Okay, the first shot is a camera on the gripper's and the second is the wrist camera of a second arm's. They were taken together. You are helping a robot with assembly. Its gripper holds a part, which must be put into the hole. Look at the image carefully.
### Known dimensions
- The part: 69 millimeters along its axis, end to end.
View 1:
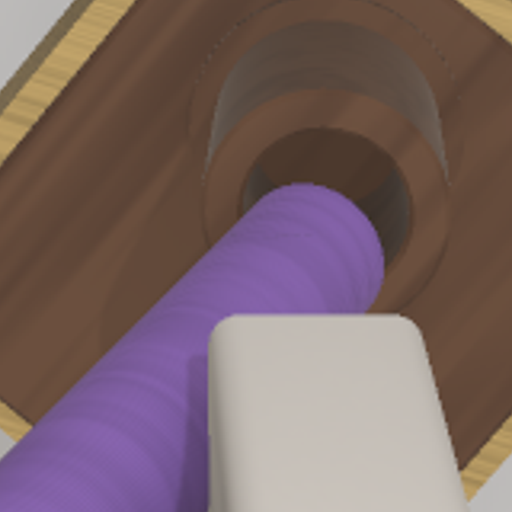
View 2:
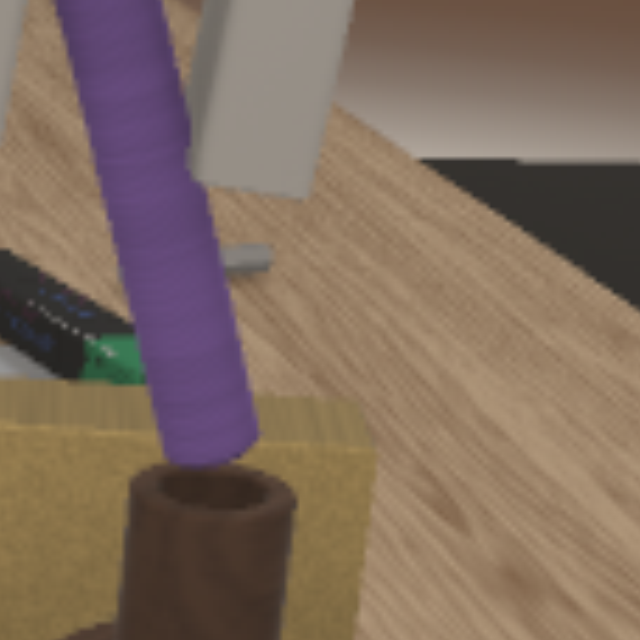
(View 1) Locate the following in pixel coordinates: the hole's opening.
(325, 213)

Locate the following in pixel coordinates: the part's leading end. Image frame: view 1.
(315, 251)

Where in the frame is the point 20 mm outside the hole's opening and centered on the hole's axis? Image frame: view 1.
(324, 307)

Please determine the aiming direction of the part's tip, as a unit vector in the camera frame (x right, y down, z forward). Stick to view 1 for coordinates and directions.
[0.40, -0.15, 0.90]

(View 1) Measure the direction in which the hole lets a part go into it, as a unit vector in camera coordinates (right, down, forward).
[0.11, -0.10, 0.99]

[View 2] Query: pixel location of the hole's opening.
(213, 487)

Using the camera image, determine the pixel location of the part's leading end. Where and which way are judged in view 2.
(213, 449)

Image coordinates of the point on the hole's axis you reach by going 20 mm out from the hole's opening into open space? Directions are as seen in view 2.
(231, 307)

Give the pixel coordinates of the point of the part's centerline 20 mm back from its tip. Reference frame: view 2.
(173, 275)

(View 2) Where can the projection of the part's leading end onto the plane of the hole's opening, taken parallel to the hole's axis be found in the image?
(209, 491)

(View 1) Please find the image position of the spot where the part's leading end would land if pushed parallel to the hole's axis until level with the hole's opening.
(316, 230)

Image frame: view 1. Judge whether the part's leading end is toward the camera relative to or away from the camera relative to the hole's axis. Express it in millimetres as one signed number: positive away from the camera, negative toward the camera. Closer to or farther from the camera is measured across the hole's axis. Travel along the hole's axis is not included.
1.3

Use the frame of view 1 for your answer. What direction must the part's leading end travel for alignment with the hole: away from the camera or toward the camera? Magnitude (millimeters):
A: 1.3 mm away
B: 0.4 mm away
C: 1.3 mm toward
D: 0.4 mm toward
C

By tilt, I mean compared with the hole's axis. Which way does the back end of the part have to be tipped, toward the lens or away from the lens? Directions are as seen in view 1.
Toward the lens

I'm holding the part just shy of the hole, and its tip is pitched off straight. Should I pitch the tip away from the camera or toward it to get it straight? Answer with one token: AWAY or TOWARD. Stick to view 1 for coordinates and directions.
AWAY

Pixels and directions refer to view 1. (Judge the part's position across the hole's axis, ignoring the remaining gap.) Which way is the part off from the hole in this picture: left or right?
left

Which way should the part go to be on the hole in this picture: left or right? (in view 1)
right

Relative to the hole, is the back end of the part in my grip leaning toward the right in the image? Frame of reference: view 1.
No

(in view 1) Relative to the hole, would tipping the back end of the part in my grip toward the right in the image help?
Yes
